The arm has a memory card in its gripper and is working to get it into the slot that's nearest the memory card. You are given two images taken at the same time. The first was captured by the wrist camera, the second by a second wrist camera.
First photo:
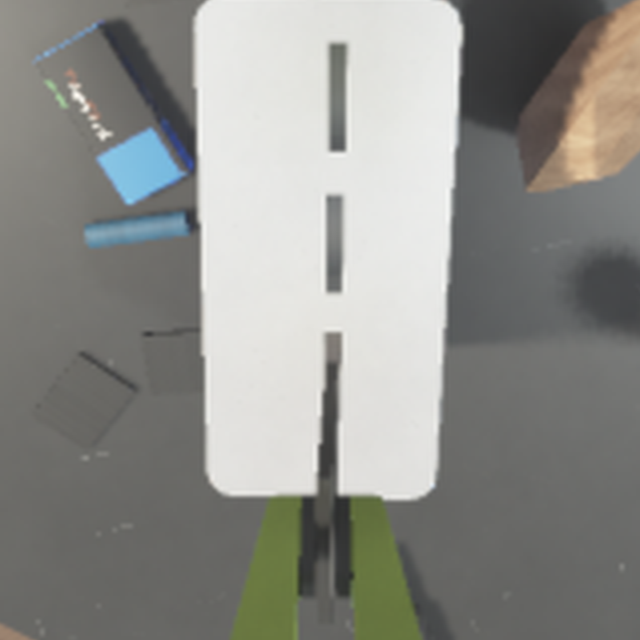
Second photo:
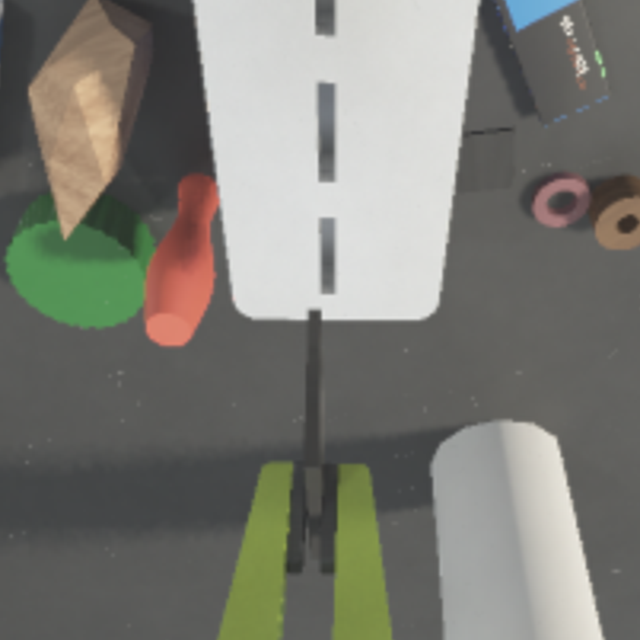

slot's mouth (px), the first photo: (334, 245)
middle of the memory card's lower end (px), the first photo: (331, 424)
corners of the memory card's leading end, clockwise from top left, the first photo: (325, 360), (337, 360), (337, 485), (325, 485)
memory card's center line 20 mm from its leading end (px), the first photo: (327, 498)
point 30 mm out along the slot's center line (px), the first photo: (333, 297)
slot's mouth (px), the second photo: (326, 135)
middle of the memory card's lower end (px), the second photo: (316, 359)
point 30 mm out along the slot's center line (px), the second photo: (323, 208)
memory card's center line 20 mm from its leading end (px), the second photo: (315, 452)
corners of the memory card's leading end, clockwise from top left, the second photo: (307, 307), (320, 307), (324, 405), (313, 405)
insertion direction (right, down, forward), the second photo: [0.00, -0.75, 0.67]
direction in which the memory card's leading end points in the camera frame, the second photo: [-0.02, -0.75, 0.66]
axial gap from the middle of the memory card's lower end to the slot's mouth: 76.8 mm
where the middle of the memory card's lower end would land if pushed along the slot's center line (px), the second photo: (326, 129)
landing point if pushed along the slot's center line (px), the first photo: (334, 250)

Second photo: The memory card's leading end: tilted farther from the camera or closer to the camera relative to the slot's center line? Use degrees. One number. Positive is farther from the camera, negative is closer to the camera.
0

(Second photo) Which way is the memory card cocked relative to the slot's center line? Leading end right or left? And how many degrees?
1° left

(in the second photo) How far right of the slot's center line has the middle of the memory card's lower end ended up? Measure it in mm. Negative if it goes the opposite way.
-0.1

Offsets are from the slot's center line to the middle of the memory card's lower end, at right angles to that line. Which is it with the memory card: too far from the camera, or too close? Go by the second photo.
Too close to the camera, 1.5 mm.

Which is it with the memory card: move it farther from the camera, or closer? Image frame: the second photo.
Move it farther from the camera, 1.5 mm.
